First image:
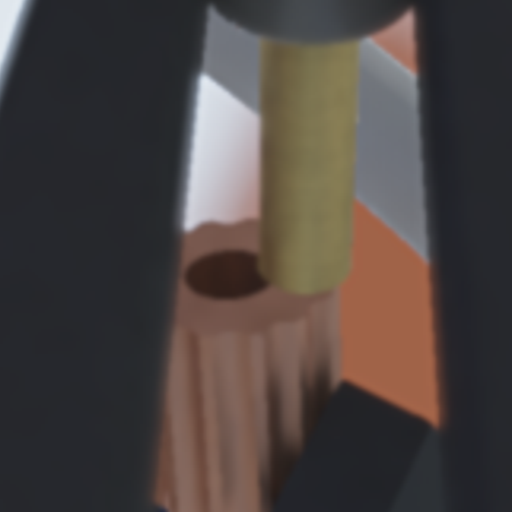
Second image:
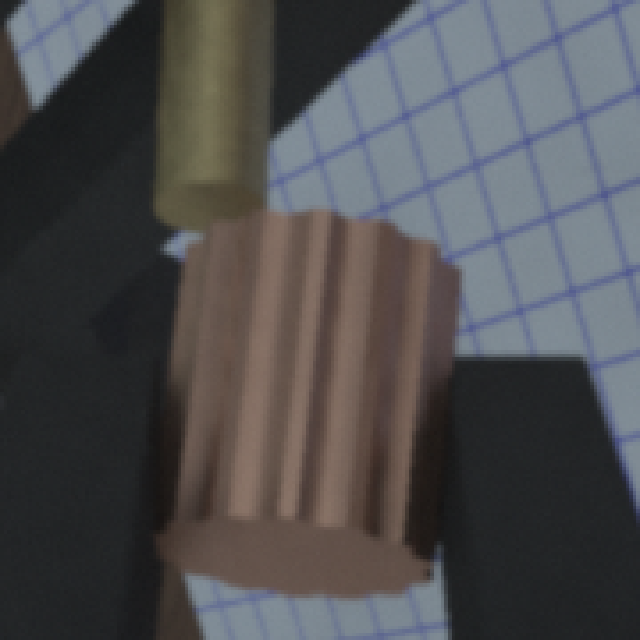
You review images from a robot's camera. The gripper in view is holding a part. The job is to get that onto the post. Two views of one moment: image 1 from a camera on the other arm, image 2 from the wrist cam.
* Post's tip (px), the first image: (304, 264)
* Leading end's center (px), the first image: (229, 274)
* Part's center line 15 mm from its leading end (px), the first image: (239, 440)
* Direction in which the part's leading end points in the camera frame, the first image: [-0.03, -0.91, -0.41]
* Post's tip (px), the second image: (211, 209)
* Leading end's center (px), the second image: (324, 271)
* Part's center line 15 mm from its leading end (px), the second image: (295, 521)
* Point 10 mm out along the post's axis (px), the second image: (204, 368)
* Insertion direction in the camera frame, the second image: [0.02, -0.96, 0.29]
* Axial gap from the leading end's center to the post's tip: 4 mm
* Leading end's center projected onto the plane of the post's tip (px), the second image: (325, 211)
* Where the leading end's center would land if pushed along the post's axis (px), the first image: (229, 231)
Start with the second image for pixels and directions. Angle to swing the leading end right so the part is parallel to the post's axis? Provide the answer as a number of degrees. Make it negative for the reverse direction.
-5.0
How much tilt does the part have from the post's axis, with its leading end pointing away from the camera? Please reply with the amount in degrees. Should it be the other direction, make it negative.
-2.5
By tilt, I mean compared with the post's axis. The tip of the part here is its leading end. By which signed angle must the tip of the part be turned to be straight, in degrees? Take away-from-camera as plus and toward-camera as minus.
+2.5°
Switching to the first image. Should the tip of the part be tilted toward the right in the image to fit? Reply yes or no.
yes
